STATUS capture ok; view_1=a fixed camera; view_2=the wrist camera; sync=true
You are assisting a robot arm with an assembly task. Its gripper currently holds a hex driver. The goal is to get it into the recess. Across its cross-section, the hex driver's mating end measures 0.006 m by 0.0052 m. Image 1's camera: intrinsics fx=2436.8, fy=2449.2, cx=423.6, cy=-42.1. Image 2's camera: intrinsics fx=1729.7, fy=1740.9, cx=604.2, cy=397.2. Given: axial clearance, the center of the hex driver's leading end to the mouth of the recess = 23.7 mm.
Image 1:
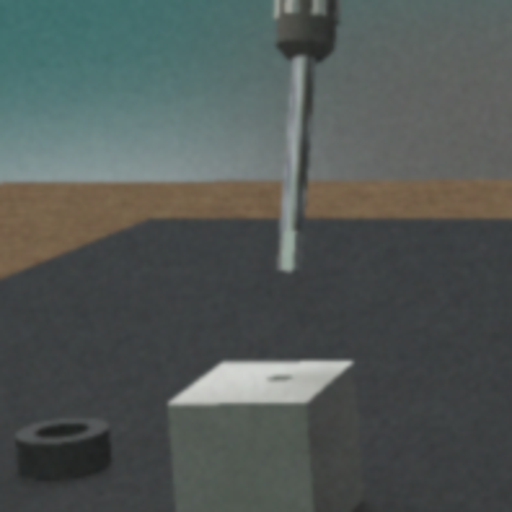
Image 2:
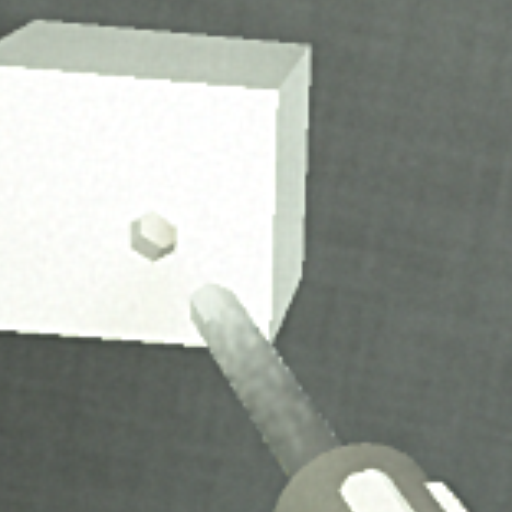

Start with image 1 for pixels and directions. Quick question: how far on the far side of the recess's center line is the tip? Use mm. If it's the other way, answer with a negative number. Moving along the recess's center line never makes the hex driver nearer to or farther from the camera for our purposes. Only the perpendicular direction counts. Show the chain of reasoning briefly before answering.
Image 1: tip at [289, 272], recess at [280, 377]
Image 2: tip at [210, 303], recess at [151, 238]
Let g be the gap along the axis, d the offset away from image 1's camera, and s the offset to the right in image 1
s ≈ 4.2 mm
In image 1 it looks 25.6 mm out along the axis: 0.97 g + 0.24 d = 25.6
In image 2 it looks 2.0 mm out along the axis: 0.34 g - 0.76 d + 0.56 s = 2.0
Solving: g = 23.7 mm, d = 11.0 mm
=> 11.0

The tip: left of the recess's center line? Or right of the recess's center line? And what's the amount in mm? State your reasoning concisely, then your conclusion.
Tip at [289, 272], recess at [280, 377]
Gap along the axis ≈ 23.7 mm
Pushed straight in, it lands at [296, 365]
Its miss has a component of 16.8 px right
Scale that way ≈ 4.01 px/mm
Offset = 16.8 / 4.01 = 4.2 mm
=> right, 4.2 mm

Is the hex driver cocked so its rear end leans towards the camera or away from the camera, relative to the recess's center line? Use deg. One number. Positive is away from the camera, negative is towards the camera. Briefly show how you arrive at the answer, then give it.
If it were straight, the hex driver would be seen about 79° from end-on
It's seen about 100° from end-on
Its rear end leans 100 - 79 = 21° away from the camera, so its tip points towards the camera
=> 21

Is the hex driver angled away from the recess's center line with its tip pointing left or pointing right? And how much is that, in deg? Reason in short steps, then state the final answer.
Tip at [289, 272]
50 mm back along its center line: [303, 79]
If it were straight, that would be at [273, 74]
The difference has a component of 29.5 px right
At about 3.95 px/mm, that's 29.5 / 3.95 = 7.5 mm
Its rear end leans asin(7.5 / 50) = 9° that way, so its tip points left
=> left, 9 degrees
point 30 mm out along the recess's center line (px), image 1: [271, 257]
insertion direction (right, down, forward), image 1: [0.07, 0.99, 0.07]
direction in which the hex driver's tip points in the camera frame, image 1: [-0.06, 0.95, -0.29]
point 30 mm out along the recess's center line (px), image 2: [97, 309]
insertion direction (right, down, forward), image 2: [-0.04, -0.36, 0.93]
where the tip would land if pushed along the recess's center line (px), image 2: [242, 248]
